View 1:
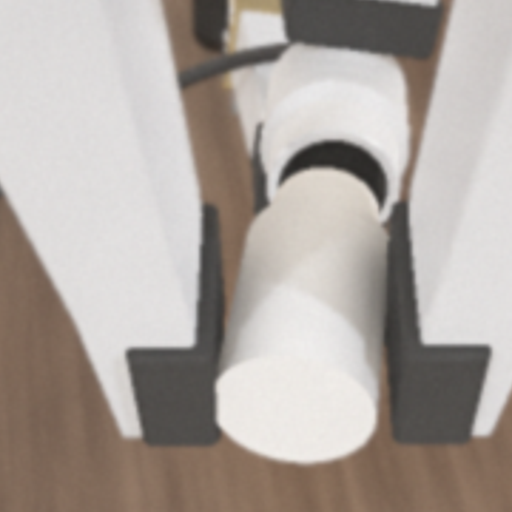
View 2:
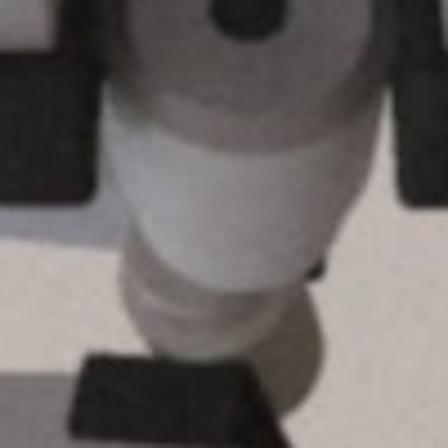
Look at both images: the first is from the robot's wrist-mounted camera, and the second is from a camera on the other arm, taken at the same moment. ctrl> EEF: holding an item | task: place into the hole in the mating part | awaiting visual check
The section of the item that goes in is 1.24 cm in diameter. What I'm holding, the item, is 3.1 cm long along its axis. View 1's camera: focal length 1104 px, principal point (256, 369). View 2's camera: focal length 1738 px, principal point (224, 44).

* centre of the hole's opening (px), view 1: (332, 189)
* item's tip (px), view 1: (325, 209)
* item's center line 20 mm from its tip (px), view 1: (305, 334)
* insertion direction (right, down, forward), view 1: [0.07, -0.64, 0.77]
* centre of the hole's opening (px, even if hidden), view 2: (241, 195)
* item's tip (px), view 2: (193, 239)
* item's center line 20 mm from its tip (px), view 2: (228, 316)
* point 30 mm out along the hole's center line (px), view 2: (235, 335)
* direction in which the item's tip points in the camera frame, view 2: [-0.15, -0.46, -0.87]
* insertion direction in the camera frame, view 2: [0.01, -0.51, -0.86]
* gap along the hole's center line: 11.5 mm
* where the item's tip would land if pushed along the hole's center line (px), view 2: (192, 179)
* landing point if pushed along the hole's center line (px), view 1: (327, 160)

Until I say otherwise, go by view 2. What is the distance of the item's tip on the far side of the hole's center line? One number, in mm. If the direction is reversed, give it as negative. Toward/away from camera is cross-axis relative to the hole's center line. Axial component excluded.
1.4

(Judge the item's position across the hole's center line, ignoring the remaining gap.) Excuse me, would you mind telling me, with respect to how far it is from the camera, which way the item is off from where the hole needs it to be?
Too far from the camera

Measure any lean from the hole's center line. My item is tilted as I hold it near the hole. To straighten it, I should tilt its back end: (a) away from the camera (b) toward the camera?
b

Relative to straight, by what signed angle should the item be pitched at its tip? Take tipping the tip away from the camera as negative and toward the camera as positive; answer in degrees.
-3°

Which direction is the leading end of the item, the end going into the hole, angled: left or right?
left

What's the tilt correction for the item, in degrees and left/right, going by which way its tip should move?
9° right
